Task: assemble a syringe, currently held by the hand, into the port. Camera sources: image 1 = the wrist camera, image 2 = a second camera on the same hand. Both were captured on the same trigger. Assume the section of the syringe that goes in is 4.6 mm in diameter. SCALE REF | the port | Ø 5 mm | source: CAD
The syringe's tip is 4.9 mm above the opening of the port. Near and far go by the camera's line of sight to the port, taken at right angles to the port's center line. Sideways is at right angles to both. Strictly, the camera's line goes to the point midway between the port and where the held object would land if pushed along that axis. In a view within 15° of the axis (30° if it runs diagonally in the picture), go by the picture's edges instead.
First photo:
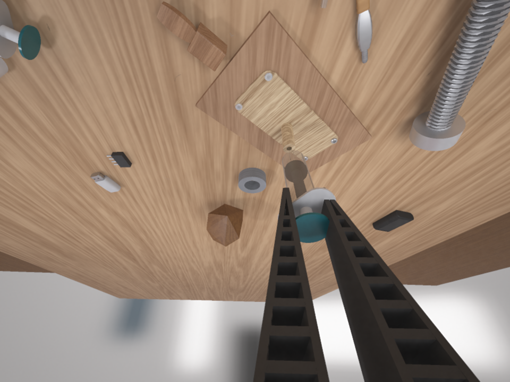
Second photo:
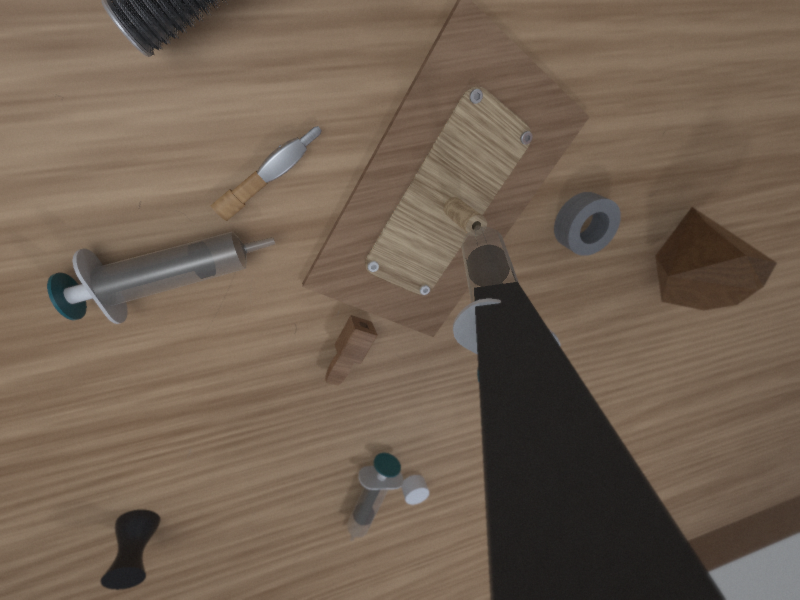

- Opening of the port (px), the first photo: [289, 148]
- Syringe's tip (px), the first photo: [290, 151]
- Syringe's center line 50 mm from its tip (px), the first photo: [298, 181]
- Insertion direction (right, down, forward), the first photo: [0.01, -0.82, 0.57]
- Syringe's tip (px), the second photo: [478, 228]
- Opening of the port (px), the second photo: [476, 225]
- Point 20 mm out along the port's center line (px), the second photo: [495, 241]
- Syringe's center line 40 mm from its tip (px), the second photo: [489, 272]
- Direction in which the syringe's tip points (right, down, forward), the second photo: [0.03, -0.59, 0.80]
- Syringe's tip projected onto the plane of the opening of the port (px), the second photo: [473, 225]
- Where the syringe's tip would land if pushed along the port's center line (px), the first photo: [290, 147]
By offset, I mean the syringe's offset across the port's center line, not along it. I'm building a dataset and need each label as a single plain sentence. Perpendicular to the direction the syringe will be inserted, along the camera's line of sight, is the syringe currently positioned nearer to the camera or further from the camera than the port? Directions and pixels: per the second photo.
It is positioned nearer to the camera.
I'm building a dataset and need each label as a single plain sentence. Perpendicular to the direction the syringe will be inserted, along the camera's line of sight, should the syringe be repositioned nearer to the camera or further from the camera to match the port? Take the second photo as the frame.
It should be repositioned further from the camera.
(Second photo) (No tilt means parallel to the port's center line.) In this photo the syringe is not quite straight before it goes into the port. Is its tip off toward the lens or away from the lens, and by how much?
Away from the lens, 11.8°
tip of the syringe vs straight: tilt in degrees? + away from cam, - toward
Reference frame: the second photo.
+11.8°
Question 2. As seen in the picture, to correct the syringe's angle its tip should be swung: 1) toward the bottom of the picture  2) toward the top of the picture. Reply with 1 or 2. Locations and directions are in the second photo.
1
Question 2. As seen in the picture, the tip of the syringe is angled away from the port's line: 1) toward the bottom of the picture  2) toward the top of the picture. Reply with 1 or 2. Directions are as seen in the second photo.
2
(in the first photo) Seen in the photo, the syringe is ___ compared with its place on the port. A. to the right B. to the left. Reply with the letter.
A
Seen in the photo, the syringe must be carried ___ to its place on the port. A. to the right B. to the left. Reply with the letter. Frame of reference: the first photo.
B
